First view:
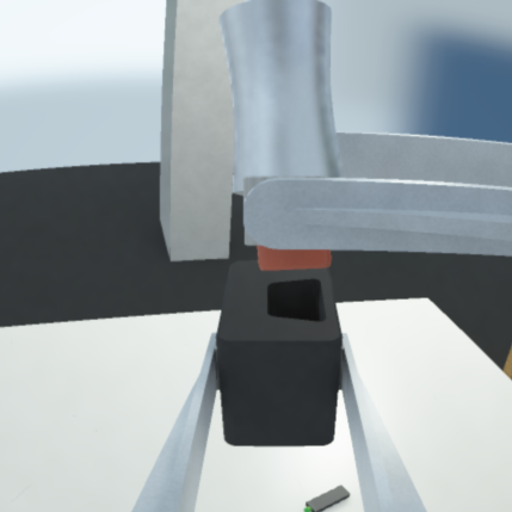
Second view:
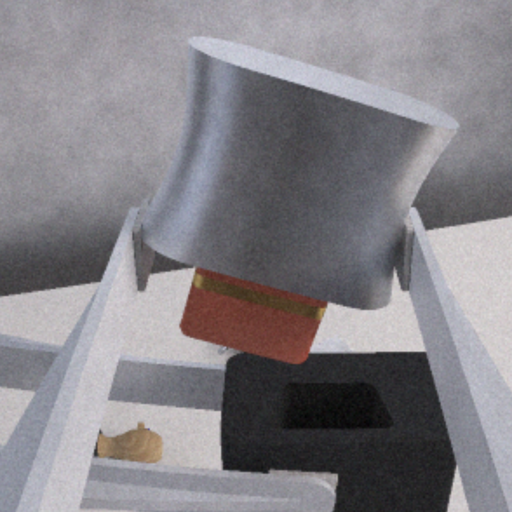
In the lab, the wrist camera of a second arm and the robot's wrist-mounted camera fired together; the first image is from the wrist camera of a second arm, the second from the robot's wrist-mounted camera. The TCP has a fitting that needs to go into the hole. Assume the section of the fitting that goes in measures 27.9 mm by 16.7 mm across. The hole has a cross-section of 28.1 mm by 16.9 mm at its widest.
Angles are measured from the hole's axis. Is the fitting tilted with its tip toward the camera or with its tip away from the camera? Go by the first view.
It's tilted 17.0° with its tip toward the camera.
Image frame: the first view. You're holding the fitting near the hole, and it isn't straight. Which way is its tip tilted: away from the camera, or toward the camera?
toward
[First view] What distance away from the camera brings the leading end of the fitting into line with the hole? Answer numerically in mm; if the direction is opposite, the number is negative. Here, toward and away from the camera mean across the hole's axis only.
+20
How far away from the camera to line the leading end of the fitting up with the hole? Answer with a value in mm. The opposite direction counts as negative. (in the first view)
+20
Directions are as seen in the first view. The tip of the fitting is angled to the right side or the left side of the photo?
It is angled to the right side.
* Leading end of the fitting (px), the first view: [294, 263]
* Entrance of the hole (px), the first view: [295, 298]
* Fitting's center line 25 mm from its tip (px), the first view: [286, 163]
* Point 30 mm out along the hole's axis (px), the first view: [296, 202]
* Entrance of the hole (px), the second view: [330, 405]
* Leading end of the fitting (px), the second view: [242, 332]
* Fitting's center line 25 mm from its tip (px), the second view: [276, 231]
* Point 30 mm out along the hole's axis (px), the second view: [335, 295]
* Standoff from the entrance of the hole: 20 mm
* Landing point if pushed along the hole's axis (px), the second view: [244, 402]
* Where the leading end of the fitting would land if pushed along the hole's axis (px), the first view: [293, 332]
